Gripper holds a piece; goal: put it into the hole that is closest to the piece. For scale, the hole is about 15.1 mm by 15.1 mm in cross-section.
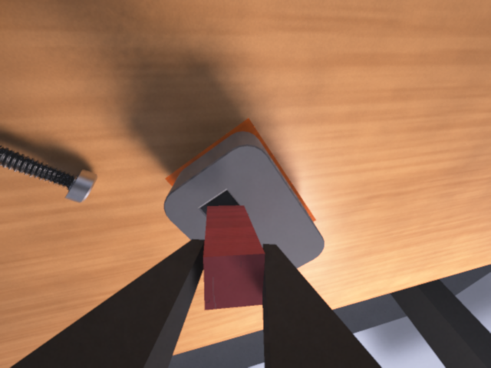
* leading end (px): x=225, y=222
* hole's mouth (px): x=223, y=211
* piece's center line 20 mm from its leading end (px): x=229, y=247
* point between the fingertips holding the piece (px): x=233, y=252
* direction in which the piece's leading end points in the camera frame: [-0.15, -0.23, 0.96]

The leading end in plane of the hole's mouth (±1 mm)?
no
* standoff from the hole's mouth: 0.9 cm
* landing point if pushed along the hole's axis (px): x=226, y=211
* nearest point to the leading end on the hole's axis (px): x=222, y=222

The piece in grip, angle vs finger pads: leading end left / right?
left

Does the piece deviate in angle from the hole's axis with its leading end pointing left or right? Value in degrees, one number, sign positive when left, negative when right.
+4

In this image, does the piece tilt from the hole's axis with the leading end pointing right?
no

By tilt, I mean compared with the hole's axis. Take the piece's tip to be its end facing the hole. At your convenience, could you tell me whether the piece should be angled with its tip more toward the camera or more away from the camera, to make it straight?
Toward

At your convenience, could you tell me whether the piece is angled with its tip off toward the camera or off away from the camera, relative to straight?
Away
